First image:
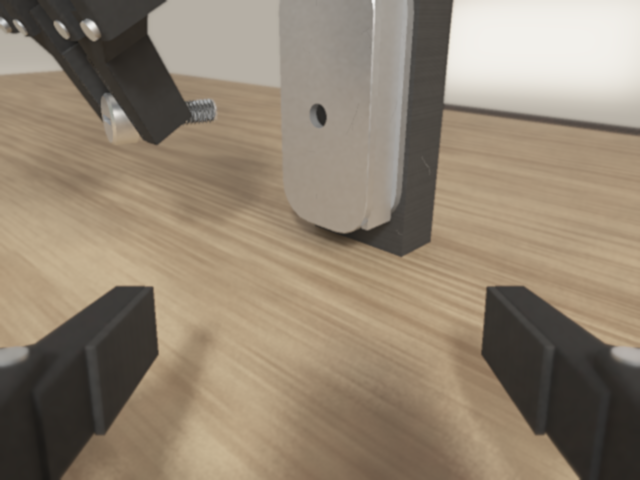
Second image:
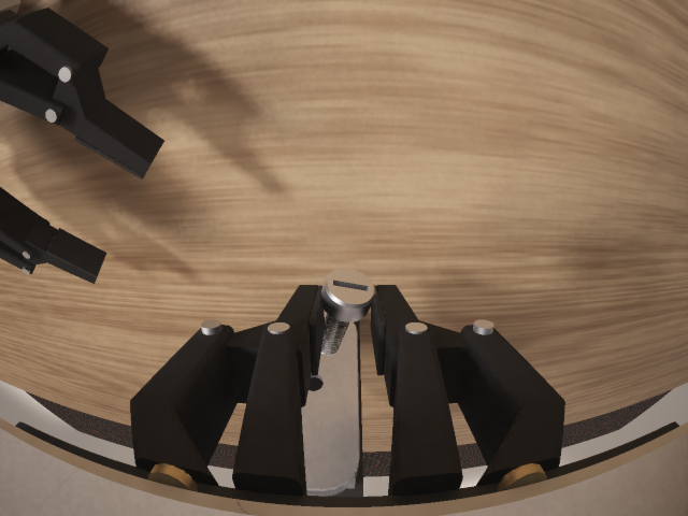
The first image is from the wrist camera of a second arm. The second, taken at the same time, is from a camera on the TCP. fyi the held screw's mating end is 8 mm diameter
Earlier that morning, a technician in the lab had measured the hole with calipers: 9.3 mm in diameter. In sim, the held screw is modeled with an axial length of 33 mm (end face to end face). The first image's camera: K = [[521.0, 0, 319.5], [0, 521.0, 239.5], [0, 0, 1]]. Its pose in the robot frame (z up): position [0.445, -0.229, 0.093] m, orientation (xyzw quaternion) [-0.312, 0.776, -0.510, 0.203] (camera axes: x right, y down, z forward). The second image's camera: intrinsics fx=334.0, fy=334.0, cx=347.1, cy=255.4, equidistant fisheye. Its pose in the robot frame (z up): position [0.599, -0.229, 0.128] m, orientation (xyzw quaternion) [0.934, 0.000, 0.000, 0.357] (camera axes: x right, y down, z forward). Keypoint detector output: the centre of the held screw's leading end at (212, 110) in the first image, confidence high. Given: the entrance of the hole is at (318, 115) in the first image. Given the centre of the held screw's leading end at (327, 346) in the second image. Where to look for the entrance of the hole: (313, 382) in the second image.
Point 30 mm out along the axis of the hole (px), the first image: (256, 127)
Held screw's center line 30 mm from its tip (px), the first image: (118, 118)
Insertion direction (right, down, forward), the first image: [0.69, -0.29, 0.66]
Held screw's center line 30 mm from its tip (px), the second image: (348, 293)
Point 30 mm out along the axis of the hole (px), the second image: (307, 348)
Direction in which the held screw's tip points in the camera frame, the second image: [-0.24, 0.72, 0.65]
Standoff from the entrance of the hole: 41 mm
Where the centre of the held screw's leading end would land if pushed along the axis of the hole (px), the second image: (331, 393)
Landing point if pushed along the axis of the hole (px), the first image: (301, 97)

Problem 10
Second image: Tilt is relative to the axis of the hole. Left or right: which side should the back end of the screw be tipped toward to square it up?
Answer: Left

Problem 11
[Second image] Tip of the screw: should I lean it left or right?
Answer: Right.

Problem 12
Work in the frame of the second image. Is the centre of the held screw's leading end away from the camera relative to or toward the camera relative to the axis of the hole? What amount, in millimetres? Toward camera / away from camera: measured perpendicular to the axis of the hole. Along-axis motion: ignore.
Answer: Toward, 7 mm

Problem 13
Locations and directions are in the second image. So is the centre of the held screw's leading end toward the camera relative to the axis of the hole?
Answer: Yes

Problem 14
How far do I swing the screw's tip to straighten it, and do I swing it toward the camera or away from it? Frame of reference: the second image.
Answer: 3°, toward the camera

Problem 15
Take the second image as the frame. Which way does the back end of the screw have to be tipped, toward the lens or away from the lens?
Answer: Away from the lens

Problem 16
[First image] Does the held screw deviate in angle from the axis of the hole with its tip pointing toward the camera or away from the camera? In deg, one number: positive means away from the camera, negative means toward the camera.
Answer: -14

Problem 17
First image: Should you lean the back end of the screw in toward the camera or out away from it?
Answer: toward

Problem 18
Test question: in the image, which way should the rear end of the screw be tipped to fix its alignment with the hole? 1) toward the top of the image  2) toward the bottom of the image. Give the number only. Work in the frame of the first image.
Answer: 2

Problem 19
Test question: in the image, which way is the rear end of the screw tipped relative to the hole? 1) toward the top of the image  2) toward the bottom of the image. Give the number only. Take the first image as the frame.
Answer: 1
